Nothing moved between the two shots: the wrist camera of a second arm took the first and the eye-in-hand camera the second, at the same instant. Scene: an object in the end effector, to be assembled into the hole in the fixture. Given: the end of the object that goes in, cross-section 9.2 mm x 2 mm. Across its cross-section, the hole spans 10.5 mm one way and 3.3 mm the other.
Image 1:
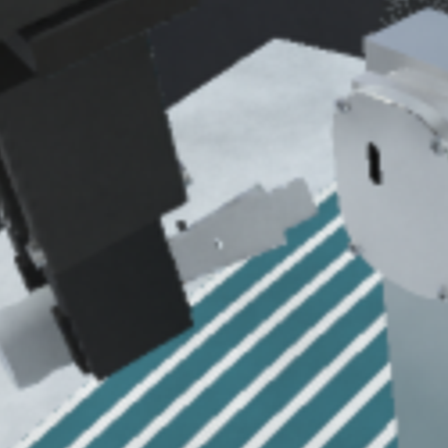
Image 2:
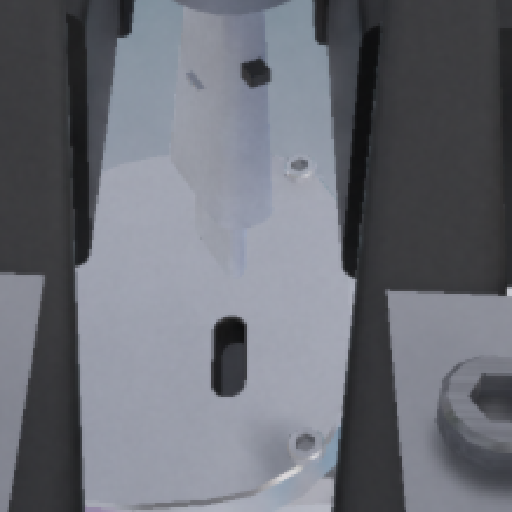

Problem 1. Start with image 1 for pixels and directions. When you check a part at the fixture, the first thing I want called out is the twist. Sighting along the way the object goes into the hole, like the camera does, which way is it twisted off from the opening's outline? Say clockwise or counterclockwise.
counterclockwise
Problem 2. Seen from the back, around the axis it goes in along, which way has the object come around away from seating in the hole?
Counterclockwise
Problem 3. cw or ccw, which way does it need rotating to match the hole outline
cw
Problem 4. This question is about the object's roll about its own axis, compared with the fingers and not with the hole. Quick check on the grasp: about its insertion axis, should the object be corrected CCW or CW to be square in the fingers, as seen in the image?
CW
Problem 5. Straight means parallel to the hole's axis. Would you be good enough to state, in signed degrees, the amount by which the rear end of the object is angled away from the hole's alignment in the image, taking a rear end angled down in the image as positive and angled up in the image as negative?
-5°
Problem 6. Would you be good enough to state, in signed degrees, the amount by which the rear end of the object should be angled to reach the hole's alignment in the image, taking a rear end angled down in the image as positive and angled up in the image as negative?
+5°
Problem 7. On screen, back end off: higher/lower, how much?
Higher, 5°
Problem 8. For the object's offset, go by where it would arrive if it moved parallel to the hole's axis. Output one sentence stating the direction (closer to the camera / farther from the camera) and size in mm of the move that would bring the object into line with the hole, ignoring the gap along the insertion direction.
Move it 1 mm closer to the camera.
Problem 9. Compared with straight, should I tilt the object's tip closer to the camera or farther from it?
Farther from the camera.
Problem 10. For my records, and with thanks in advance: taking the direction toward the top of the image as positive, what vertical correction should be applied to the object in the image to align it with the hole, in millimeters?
-1 mm
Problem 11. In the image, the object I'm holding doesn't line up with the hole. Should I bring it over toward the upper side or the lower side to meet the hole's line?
lower
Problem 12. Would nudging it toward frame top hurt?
Yes
